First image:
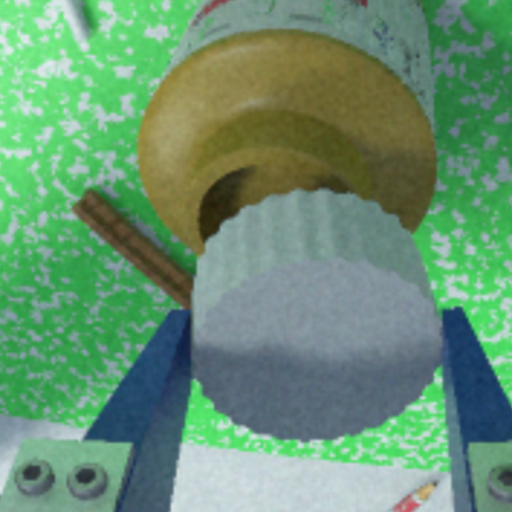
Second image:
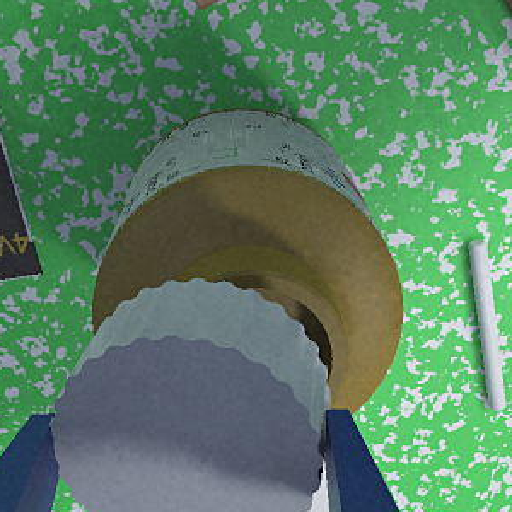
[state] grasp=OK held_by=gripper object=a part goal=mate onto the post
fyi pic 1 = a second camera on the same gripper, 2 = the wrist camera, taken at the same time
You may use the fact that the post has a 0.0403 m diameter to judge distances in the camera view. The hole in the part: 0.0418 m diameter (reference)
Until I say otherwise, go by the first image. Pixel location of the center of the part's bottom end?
(309, 286)
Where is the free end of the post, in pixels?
(274, 228)
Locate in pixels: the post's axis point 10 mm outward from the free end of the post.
(268, 260)
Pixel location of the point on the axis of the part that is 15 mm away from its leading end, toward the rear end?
(316, 338)
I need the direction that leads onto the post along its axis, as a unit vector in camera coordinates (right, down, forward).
[-0.01, -0.64, 0.77]
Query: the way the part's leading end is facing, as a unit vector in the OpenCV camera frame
[-0.18, -0.59, 0.79]
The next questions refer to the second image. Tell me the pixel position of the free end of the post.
(252, 363)
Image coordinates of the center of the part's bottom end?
(208, 389)
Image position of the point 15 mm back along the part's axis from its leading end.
(191, 436)
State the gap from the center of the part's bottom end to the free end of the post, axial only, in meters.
0.0152
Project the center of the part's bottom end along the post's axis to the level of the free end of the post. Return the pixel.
(209, 353)
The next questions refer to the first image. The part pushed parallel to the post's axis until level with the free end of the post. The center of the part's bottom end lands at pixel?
(315, 237)
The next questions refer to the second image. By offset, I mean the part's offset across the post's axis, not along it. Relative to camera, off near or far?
Near
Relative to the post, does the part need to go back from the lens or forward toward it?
Back from the lens, 2.3 mm.
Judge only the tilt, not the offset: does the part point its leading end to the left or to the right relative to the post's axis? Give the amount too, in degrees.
9.5 deg right
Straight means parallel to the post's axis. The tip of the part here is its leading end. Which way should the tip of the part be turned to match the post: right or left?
Left
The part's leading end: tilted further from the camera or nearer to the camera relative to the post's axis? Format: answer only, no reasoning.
Nearer
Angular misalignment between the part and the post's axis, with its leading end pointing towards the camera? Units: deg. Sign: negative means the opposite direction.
3.7
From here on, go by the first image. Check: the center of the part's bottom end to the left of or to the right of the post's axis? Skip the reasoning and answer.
Right
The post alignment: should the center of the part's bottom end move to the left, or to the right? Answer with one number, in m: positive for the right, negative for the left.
-0.0090
